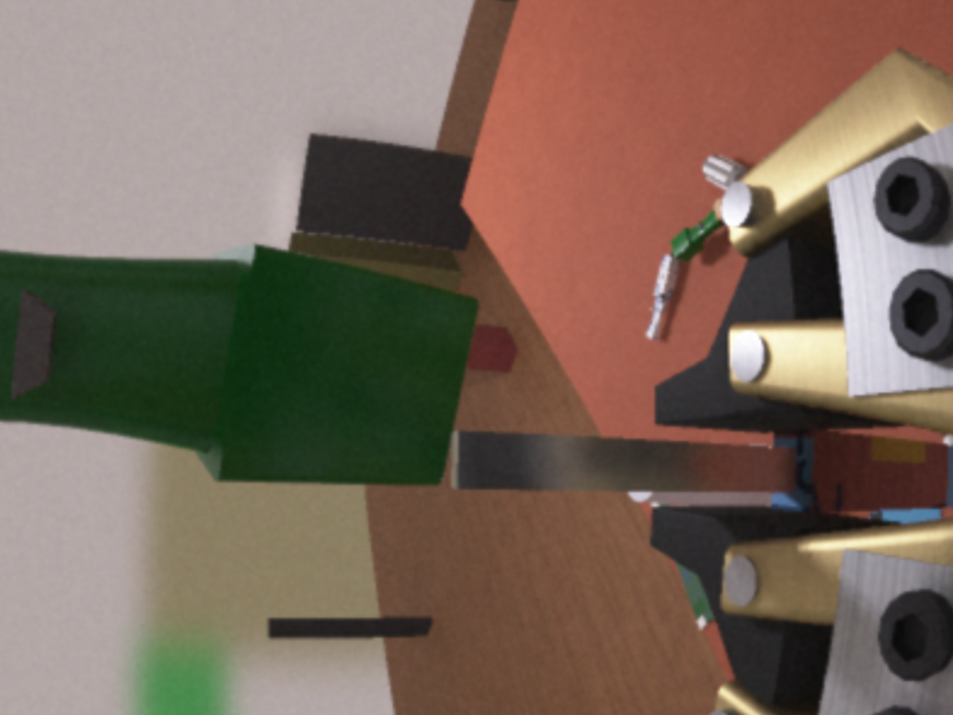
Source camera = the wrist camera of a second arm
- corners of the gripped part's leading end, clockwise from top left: (399, 291), (484, 297), (443, 489), (368, 447)
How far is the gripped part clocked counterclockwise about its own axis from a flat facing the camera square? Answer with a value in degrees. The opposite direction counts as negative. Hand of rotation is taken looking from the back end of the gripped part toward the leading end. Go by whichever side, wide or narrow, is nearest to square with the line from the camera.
-5
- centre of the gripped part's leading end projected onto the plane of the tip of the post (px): (460, 383)
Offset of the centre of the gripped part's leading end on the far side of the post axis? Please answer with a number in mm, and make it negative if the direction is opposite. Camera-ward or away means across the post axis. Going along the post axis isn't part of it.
-1.1
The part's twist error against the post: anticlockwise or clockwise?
The twist error is clockwise.
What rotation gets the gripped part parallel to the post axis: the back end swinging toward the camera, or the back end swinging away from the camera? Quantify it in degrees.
away, 26 degrees
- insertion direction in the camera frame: [0.97, 0.02, 0.23]
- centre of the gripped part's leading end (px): (418, 380)
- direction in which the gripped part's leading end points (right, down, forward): [0.77, 0.03, 0.64]
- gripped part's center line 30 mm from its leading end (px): (70, 340)
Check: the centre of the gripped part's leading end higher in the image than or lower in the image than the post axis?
higher
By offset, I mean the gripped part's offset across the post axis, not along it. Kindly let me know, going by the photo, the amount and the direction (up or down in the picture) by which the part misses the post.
Up, 7.2 mm
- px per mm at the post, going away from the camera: 2.2
